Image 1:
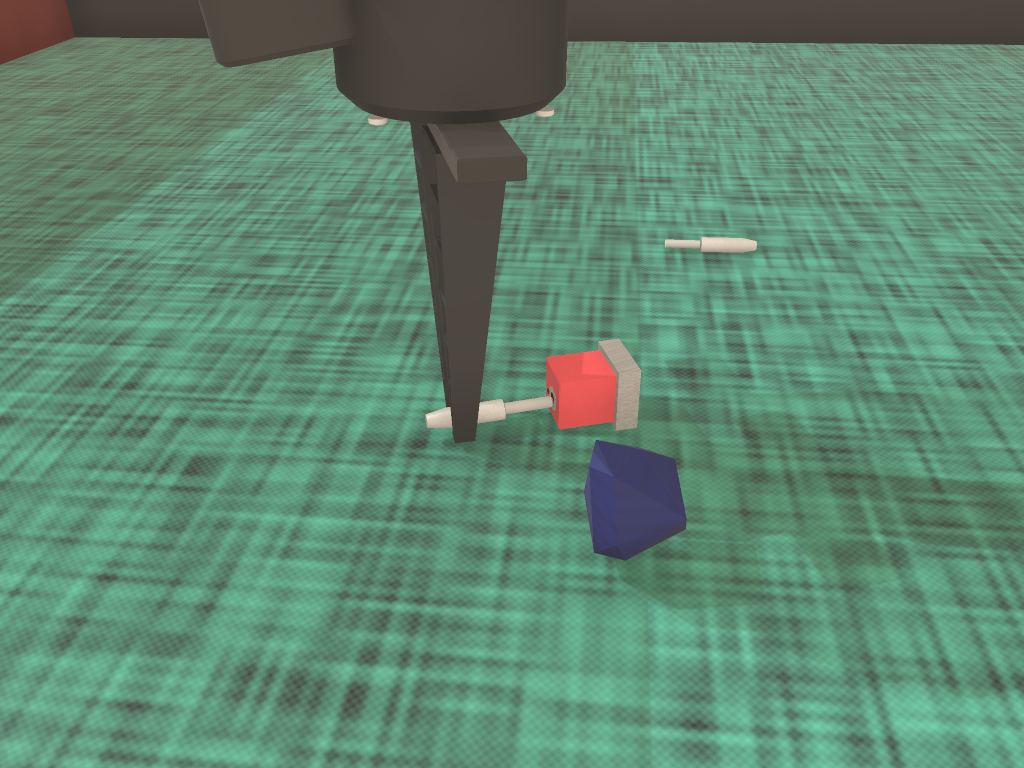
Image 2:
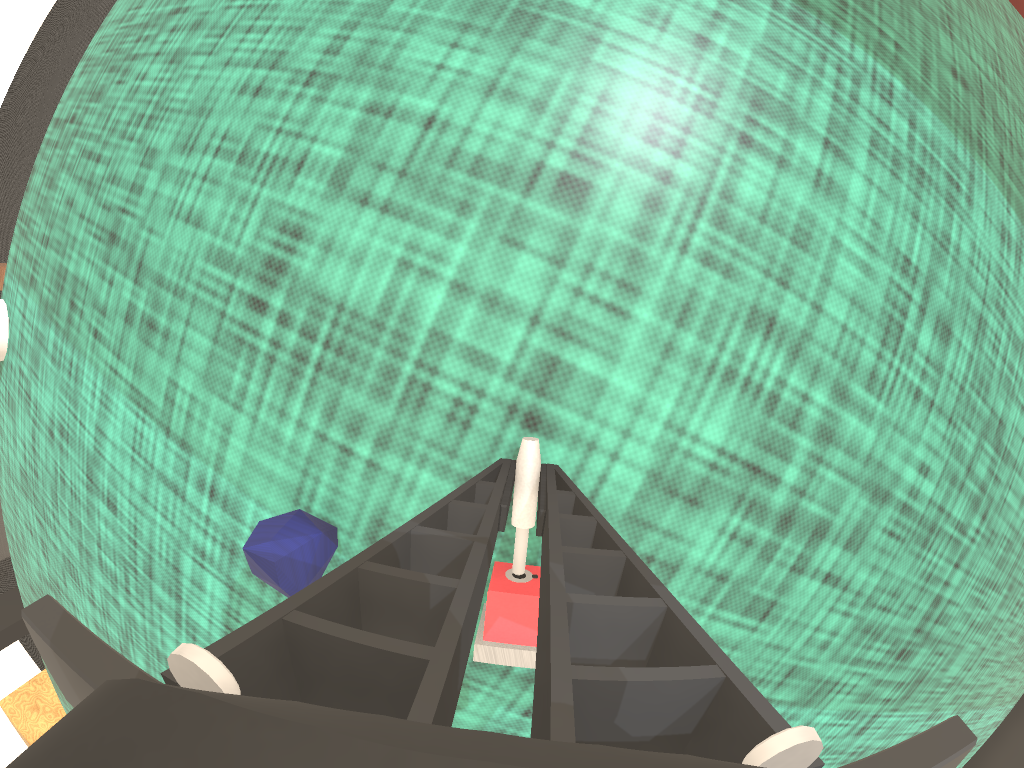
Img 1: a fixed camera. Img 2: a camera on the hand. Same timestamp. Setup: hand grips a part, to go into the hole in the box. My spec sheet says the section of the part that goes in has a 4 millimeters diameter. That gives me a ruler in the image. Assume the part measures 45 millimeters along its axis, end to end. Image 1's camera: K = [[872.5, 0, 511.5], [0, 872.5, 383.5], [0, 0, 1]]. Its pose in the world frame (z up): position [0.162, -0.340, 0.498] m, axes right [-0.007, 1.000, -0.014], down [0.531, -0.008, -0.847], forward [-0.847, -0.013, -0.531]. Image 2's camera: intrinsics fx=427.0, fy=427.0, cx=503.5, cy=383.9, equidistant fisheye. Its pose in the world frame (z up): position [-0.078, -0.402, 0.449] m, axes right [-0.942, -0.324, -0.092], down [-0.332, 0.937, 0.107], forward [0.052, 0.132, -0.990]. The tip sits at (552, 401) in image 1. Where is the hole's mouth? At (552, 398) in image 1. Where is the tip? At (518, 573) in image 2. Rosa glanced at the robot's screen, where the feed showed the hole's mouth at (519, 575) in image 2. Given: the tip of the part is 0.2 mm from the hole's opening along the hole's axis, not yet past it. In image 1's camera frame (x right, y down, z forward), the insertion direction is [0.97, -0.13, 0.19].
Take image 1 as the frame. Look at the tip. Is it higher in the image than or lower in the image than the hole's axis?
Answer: Lower

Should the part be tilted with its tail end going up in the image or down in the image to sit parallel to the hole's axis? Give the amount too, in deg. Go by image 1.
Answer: Up, 1°
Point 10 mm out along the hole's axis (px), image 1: (525, 402)
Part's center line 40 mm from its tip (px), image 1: (441, 418)
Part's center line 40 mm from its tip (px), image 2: (529, 455)
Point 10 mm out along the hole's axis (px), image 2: (522, 548)
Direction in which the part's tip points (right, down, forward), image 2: [-0.07, 0.99, 0.11]
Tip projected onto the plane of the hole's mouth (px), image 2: (518, 573)
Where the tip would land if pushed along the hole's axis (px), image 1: (552, 401)
